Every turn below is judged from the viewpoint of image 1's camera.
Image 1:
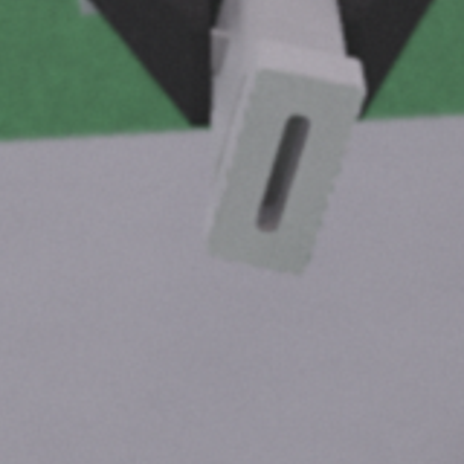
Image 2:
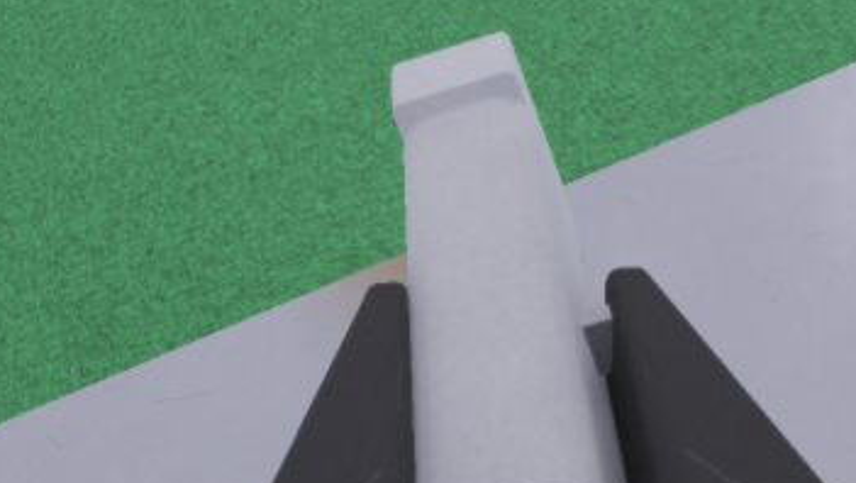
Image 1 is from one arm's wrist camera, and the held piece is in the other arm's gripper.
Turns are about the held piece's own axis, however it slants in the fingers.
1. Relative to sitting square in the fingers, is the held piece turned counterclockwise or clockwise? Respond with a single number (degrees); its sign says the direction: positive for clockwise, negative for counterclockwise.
16

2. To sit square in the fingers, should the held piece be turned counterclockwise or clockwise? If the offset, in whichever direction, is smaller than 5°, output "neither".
Counterclockwise

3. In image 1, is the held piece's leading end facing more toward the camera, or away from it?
Toward
